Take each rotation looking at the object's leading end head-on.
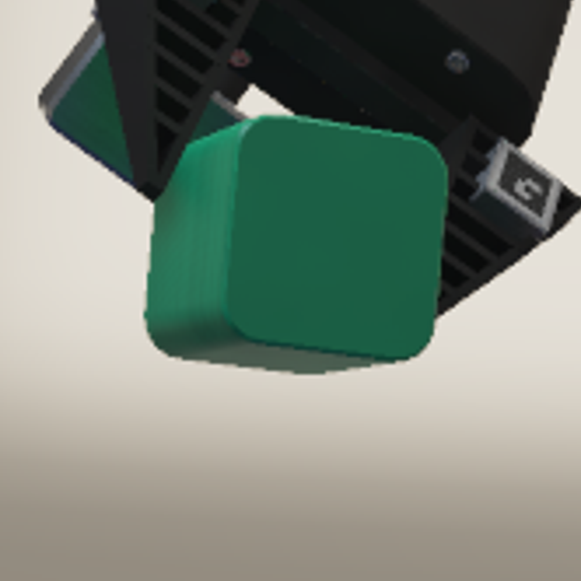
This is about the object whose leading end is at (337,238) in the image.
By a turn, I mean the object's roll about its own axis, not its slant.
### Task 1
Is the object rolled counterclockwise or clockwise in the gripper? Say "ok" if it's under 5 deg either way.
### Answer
Counterclockwise
